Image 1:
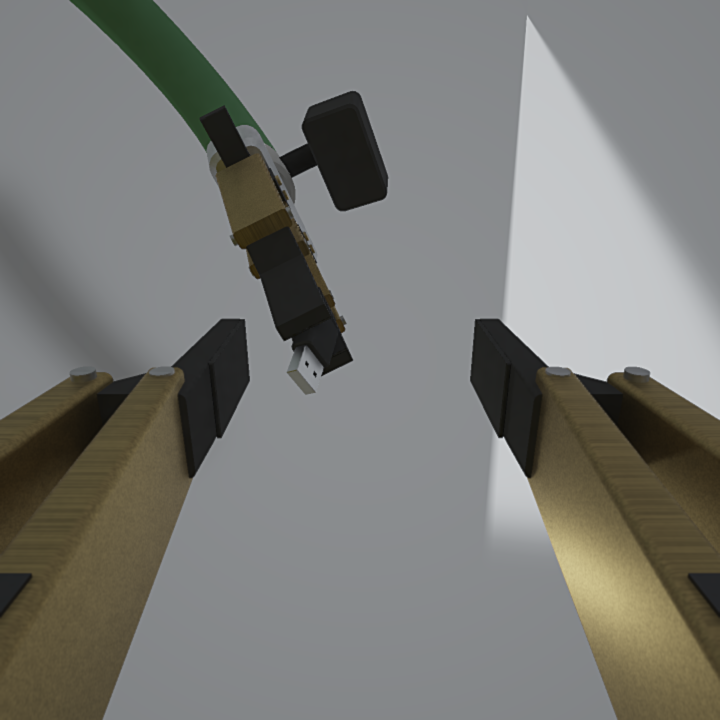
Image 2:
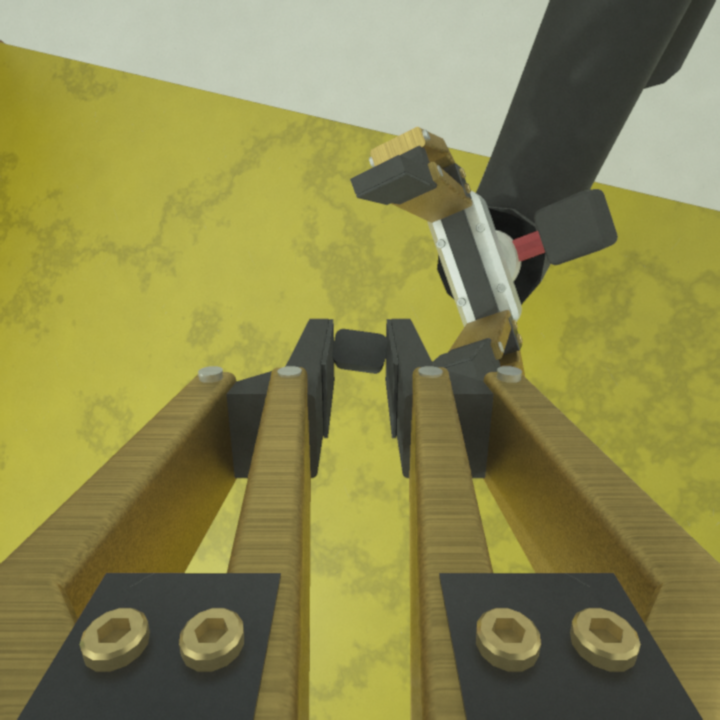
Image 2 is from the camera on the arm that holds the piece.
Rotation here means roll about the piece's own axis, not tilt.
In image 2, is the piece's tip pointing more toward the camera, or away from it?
away
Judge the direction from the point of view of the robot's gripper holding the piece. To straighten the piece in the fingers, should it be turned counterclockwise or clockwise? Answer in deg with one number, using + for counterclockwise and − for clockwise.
8
